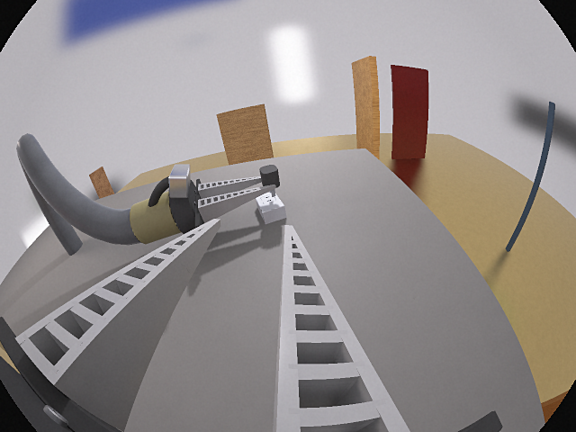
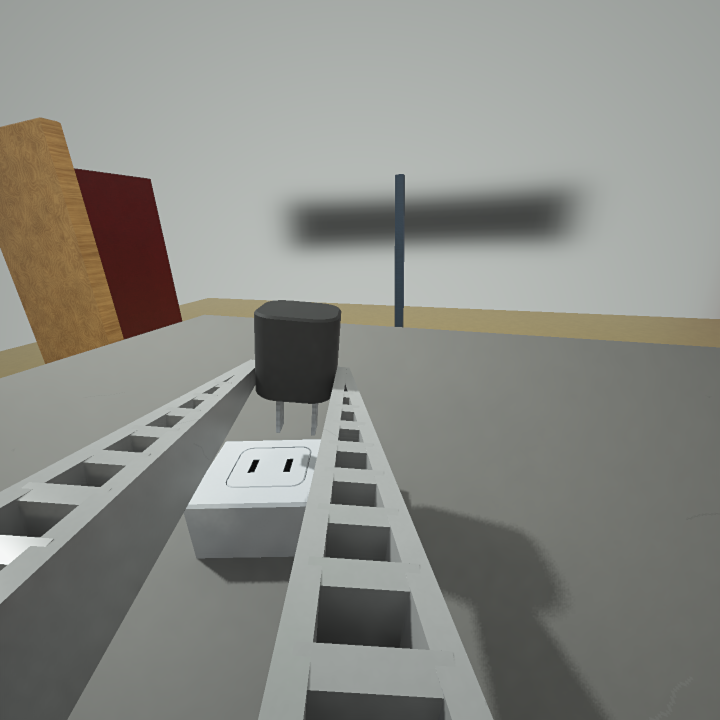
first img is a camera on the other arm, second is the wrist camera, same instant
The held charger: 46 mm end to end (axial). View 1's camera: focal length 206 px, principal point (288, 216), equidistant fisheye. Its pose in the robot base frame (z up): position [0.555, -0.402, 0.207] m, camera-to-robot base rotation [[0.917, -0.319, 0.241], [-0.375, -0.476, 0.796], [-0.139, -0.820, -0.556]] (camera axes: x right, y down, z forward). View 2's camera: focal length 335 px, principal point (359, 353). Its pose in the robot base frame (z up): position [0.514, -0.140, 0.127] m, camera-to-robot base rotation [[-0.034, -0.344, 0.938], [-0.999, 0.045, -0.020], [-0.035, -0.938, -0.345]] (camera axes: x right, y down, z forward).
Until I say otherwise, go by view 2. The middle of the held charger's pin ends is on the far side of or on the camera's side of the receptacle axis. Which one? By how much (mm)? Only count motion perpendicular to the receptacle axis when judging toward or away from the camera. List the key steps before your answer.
View 2: lower end at (297, 430), receptacle at (271, 465)
View 1: lower end at (272, 194), receptacle at (268, 198)
Let g be the gap along the axis, d the offset away from view 2's camera, and s the offset to the right in view 2
s ≈ 10.9 mm
In view 2 it looks 10.2 mm out along the axis: 0.8 g + 0.6 d - 0.03 s = 10.2
In view 1 it looks 8.3 mm across the axis (right is positive): 0.9 d + 0.44 s = 8.3
Solving: g = 10.2 mm, d = 3.9 mm
=> 3.9 mm to the far side
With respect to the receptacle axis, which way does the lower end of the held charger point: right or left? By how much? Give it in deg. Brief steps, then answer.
Lower end at (297, 430)
30 mm back along its center line: (298, 354)
If it were straight, that would be at (288, 354)
The difference has a component of 10.3 px right
At about 2.98 px/mm, that's 10.3 / 2.98 = 3.5 mm
Its tail end leans asin(3.5 / 30) = 7° that way, so its lower end points left
=> 7° left
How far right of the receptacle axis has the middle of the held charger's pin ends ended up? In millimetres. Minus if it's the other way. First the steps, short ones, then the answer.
Lower end at (297, 430), receptacle at (271, 465)
Gap along the axis ≈ 10.3 mm
Pushed straight in, it lands at (299, 453)
Its miss has a component of 30.1 px right
Scale that way ≈ 2.77 px/mm
Offset = 30.1 / 2.77 = 10.9 mm
=> +10.9
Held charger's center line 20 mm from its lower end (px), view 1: (270, 183)
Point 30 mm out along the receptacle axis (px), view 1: (264, 182)
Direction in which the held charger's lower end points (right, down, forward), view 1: [0.09, 0.76, 0.65]
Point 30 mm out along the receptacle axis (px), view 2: (259, 391)
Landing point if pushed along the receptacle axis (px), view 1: (273, 200)
